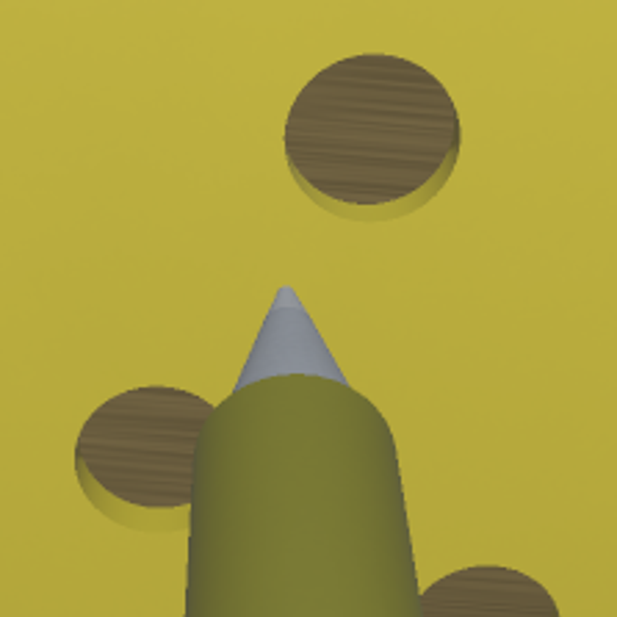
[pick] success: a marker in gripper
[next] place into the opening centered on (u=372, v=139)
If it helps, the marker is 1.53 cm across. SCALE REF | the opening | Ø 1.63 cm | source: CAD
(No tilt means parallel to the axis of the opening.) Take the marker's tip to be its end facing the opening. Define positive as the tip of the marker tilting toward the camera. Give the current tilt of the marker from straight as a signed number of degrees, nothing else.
2
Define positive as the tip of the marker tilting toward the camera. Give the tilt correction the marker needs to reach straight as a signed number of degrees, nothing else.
-2
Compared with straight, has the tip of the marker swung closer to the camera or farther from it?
closer
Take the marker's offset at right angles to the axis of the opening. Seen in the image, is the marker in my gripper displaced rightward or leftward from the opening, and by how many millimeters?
Leftward, 10 mm
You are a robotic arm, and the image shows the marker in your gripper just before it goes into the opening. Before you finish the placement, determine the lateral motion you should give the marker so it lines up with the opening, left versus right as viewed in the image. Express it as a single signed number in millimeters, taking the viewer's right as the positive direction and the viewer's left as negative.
+10 mm
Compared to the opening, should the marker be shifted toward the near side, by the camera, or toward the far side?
Toward the near side, 11 mm.
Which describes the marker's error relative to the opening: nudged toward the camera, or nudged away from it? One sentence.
It's nudged away from the camera.
